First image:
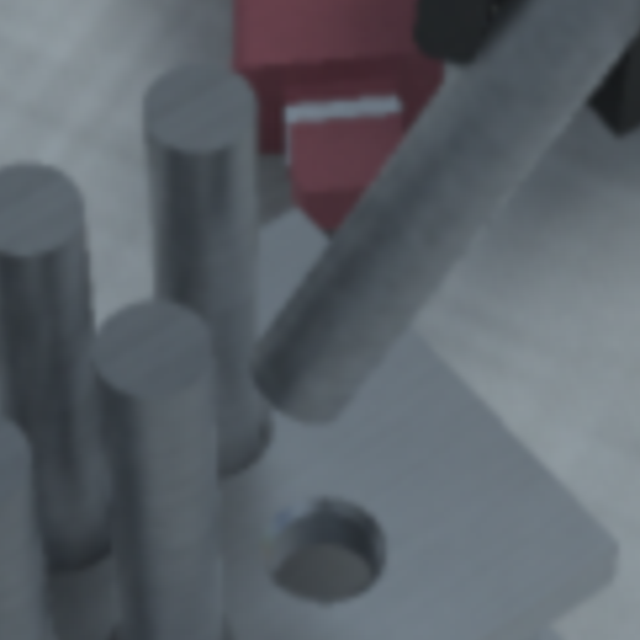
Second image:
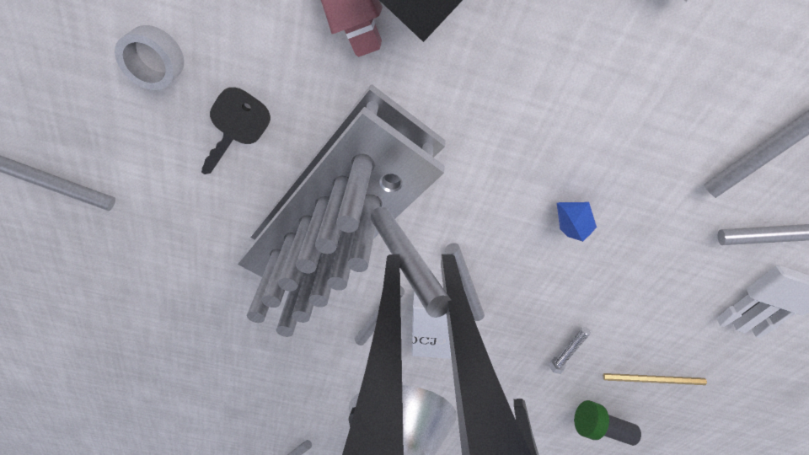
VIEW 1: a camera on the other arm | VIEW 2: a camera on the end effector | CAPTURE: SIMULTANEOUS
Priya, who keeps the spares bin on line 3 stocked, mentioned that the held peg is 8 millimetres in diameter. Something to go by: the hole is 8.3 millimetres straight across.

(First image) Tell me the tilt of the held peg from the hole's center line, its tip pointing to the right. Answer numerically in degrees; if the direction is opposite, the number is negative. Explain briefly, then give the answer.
Tip at [299, 379]
30 mm back along its center line: [499, 110]
If it were straight, that would be at [298, 105]
The difference has a component of 202.1 px to the right
At about 15.26 px/mm, that's 202.1 / 15.26 = 13.2 mm
Its tail end leans asin(13.2 / 30) = 26° that way, so its tip points to the left
=> -26

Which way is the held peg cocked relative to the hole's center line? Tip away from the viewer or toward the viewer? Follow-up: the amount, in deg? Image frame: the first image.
5° toward
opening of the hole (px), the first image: [324, 550]
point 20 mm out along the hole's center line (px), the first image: [325, 401]
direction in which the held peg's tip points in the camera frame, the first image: [-0.46, 0.52, 0.72]
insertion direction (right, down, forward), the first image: [-0.02, 0.51, 0.86]
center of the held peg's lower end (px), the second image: [380, 215]
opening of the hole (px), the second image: [391, 182]
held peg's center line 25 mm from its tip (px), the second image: [401, 247]
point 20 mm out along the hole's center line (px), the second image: [385, 212]
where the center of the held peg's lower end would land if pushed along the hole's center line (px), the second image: [386, 182]
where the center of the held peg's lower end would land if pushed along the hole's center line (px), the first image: [299, 545]
